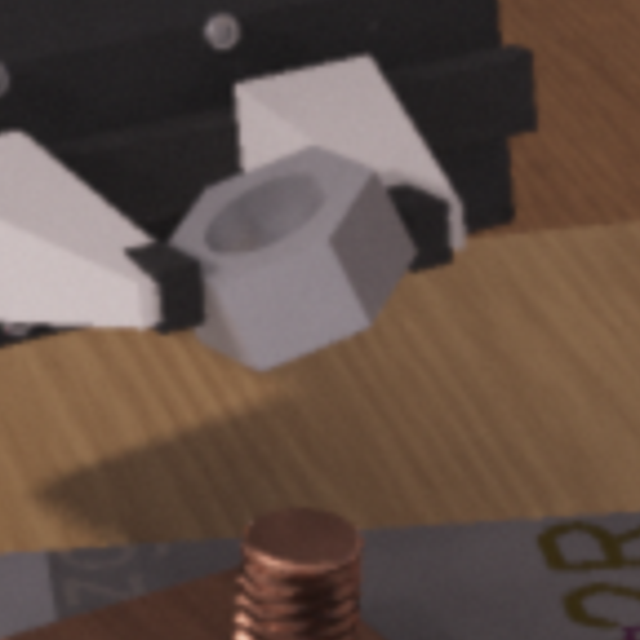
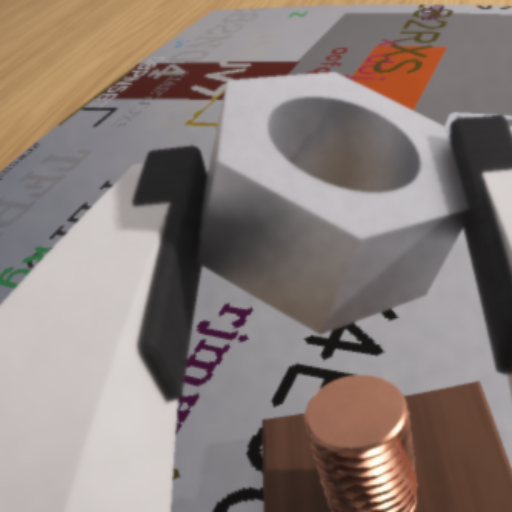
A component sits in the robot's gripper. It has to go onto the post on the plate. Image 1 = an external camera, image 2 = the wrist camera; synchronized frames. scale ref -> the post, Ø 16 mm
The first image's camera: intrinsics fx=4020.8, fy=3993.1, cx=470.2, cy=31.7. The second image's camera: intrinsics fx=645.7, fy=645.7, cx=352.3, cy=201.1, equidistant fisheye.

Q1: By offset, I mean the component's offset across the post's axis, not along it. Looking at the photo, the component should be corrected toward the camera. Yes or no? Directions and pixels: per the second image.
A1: No

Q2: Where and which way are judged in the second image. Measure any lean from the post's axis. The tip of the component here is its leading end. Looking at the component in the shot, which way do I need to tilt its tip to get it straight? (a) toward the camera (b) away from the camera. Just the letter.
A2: a

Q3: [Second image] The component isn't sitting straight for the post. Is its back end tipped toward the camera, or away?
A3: Toward

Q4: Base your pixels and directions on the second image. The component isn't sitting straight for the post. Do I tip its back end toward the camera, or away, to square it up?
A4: Away

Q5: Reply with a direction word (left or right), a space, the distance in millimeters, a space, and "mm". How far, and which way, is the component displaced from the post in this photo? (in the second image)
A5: left 1.1 mm

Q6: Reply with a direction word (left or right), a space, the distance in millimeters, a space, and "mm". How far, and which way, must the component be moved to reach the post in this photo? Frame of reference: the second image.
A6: right 1.1 mm

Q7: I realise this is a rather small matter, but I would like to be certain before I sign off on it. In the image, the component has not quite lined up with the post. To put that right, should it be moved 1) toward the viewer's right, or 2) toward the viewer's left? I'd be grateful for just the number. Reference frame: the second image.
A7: 1

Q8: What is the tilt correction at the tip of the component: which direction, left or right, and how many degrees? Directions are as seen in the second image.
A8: Right, 23°

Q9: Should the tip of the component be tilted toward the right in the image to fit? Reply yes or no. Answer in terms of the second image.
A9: yes
